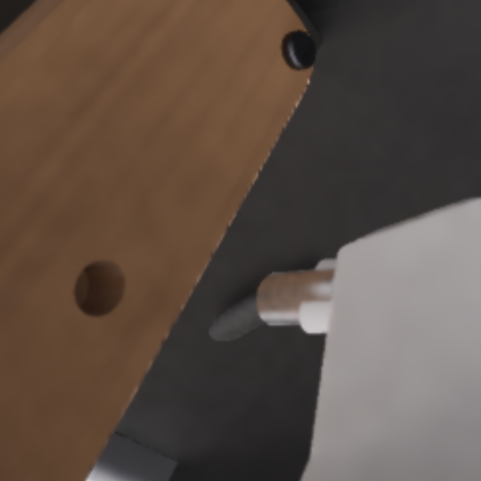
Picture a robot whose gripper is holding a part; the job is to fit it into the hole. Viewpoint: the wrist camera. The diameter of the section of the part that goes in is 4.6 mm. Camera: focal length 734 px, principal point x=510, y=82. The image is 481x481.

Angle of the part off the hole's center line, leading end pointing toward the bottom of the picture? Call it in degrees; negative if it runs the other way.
+2
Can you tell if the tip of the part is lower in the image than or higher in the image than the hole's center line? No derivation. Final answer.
lower
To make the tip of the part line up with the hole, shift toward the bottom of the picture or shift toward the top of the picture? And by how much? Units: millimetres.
1.5 mm up
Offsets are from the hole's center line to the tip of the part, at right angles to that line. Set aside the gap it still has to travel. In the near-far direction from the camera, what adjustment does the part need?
Move it nearer the camera.
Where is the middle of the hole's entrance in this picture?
x=100, y=288
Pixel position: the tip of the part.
x=273, y=299
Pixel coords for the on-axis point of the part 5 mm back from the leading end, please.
x=318, y=295
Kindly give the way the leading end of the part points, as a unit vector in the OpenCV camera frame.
[-0.91, 0.17, 0.38]
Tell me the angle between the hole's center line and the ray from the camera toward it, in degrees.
36
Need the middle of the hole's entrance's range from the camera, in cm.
7.8 cm
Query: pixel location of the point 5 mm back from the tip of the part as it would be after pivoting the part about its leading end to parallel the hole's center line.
x=317, y=297
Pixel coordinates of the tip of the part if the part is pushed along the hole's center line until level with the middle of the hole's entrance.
x=169, y=302
